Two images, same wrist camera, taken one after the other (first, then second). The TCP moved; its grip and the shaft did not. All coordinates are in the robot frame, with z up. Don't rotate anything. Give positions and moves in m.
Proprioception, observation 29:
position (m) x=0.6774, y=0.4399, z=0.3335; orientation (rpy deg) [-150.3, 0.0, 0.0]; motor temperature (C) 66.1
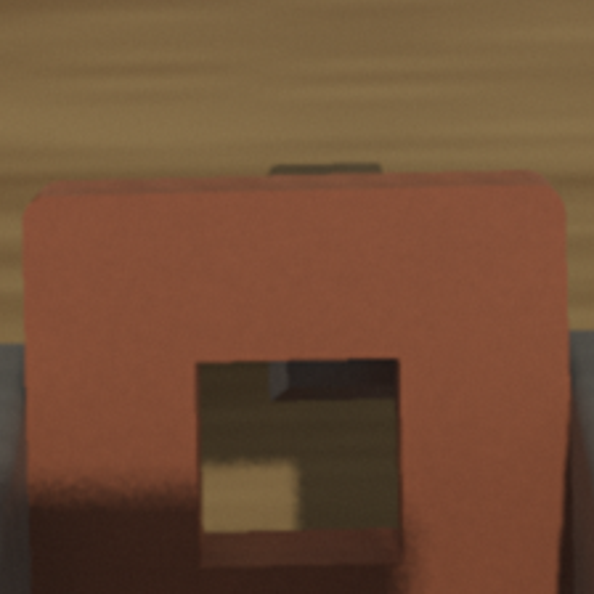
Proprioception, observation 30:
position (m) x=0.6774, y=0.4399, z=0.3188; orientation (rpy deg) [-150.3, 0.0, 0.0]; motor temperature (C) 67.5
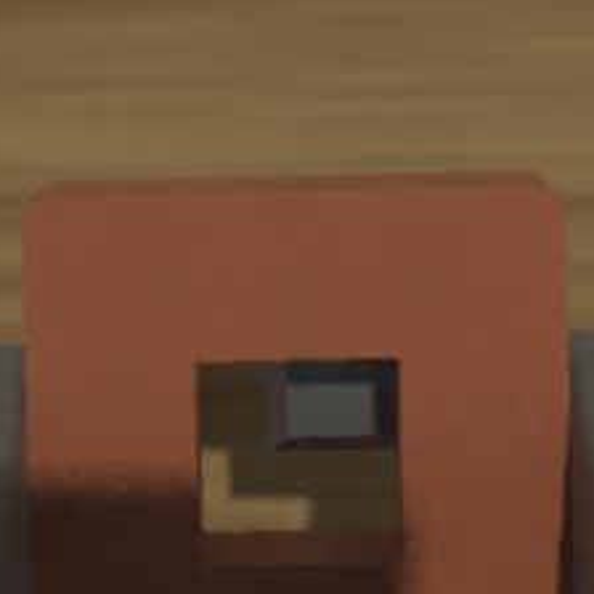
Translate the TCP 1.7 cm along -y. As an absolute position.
x=0.6774, y=0.4229, z=0.3188

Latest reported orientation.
[-150.3, 0.0, 0.0]
